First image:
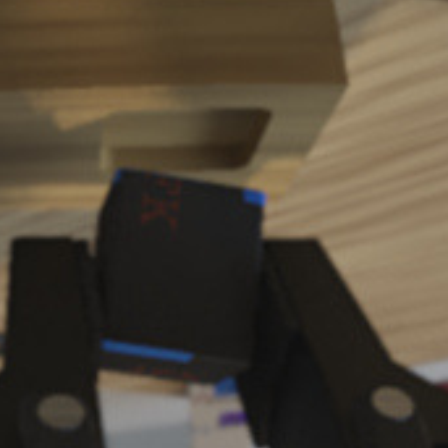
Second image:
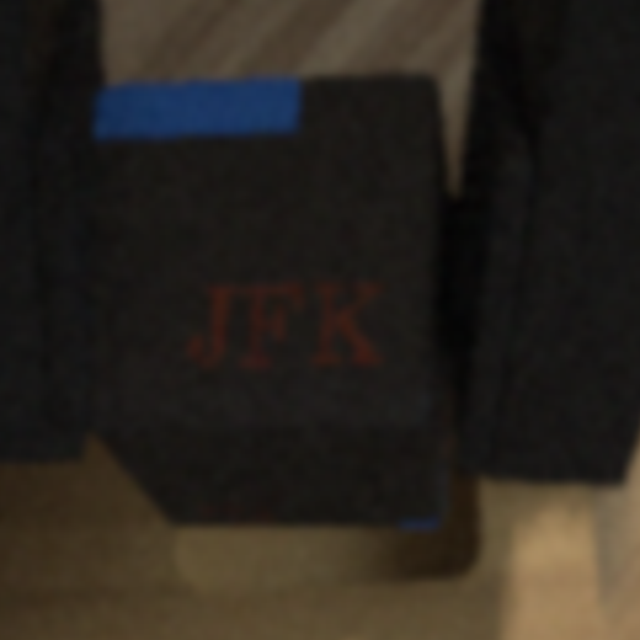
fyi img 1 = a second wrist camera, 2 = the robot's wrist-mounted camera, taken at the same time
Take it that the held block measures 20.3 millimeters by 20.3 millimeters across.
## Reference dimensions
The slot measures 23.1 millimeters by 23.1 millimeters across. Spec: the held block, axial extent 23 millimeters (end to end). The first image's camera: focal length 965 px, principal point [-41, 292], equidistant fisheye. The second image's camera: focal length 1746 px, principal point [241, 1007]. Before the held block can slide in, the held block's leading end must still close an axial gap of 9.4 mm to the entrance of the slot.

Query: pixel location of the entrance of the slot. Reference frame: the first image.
[182, 142]
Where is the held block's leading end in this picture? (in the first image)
[177, 202]
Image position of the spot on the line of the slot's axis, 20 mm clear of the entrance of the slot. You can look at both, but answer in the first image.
[192, 277]
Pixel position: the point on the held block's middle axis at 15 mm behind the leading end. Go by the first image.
[167, 307]
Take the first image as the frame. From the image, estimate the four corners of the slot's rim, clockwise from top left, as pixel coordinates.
[104, 110], [276, 107], [247, 170], [99, 173]
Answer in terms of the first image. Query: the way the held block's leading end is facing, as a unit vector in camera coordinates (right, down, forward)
[0.16, -0.96, 0.23]
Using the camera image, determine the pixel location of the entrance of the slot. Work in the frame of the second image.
[324, 435]
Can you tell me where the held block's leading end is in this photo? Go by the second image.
[308, 384]
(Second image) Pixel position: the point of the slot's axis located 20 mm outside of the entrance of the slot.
[337, 340]
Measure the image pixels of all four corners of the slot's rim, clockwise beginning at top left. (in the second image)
[162, 291], [467, 271], [485, 578], [181, 597]
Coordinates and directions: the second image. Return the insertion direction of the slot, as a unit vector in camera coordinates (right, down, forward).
[0.01, -0.02, 1.00]
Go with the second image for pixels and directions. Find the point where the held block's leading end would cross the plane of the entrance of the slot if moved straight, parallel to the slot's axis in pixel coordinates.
[304, 425]
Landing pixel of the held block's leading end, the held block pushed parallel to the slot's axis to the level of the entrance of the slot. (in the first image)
[172, 140]
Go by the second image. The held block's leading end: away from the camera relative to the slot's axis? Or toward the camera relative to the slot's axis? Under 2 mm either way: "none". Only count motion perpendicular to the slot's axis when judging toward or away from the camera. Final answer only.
none
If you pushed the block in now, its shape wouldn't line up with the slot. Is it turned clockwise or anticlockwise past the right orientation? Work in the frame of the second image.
It's turned clockwise past it.
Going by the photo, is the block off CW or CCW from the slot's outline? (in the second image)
It's off 6° CW.
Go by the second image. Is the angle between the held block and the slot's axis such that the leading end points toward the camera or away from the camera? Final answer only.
Away
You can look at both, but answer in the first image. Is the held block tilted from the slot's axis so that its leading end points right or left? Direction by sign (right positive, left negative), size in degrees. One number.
9
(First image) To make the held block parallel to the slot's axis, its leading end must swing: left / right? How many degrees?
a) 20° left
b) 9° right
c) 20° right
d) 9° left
d
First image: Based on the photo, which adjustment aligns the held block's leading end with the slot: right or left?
Right
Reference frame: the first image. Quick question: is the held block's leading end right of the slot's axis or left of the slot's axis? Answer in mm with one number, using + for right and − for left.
-1.3
